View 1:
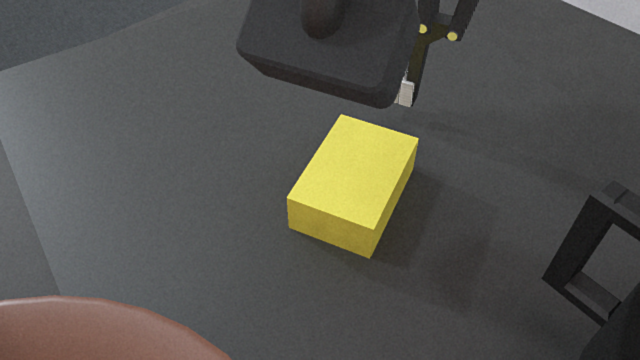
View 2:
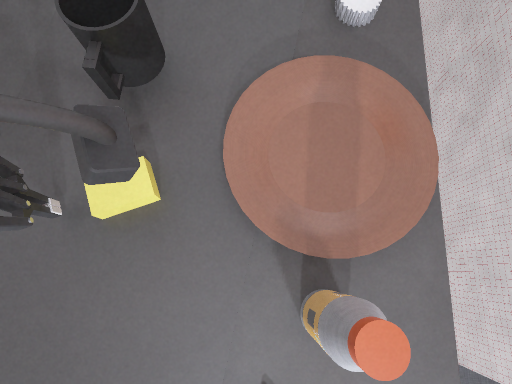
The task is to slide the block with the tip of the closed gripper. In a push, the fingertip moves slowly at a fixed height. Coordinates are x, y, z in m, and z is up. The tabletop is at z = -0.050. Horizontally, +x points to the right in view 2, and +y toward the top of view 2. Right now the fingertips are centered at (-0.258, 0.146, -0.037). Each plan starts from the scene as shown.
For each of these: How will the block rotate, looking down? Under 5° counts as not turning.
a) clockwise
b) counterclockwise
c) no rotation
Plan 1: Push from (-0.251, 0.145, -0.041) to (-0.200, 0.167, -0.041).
c
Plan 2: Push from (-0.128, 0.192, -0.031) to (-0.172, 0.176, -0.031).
c
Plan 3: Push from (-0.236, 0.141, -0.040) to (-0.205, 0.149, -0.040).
b
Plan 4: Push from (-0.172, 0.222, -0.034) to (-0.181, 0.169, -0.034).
a
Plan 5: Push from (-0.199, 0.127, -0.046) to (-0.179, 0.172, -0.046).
b
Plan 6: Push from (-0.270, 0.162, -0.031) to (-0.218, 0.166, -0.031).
c
